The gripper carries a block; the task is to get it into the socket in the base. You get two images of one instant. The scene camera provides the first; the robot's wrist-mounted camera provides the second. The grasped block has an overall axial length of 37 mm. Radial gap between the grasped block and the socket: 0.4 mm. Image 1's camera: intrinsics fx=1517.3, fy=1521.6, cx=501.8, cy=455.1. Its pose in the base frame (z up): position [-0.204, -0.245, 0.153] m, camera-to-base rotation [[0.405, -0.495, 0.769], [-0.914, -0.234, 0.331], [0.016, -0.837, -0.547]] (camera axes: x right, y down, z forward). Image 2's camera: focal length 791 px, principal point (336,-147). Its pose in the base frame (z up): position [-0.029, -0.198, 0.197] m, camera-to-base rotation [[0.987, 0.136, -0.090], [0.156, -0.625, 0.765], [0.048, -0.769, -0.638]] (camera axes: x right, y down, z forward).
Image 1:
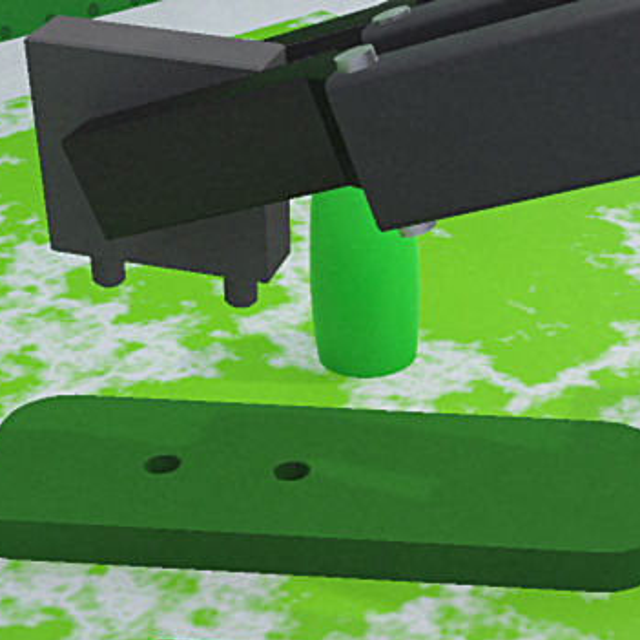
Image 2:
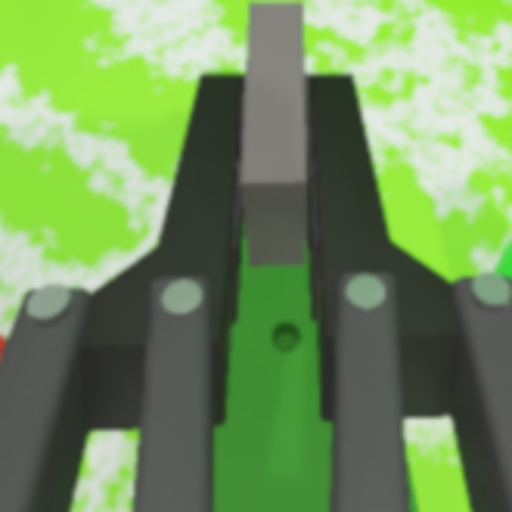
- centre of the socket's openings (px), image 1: (226,466)
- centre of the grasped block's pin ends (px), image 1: (175,292)
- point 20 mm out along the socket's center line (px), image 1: (215,352)
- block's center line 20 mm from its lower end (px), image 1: (164,162)
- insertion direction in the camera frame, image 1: [-0.02, 0.84, 0.55]
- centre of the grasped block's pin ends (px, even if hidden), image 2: (278,189)
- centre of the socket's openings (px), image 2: (279,283)
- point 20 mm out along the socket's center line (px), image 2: (279,239)
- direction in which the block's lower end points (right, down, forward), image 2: [-0.03, 0.74, 0.67]
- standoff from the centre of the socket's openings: 29.3 mm
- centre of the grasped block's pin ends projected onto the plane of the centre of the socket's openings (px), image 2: (278,258)
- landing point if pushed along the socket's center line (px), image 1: (194,462)
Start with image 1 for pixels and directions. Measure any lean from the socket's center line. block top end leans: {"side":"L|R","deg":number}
{"side":"R","deg":2}
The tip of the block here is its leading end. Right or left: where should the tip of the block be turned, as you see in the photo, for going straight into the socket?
right
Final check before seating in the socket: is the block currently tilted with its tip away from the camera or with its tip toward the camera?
It is tilted with its tip 2° away from the camera.
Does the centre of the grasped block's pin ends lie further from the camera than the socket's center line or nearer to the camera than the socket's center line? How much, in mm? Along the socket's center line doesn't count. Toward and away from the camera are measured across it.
2.0 mm further
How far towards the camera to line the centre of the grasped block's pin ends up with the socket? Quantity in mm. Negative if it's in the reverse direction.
2.0
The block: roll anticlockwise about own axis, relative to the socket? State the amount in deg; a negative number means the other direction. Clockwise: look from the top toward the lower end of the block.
-8
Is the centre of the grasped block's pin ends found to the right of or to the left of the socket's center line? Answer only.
left
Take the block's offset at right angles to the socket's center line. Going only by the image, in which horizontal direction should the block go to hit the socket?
Rightward
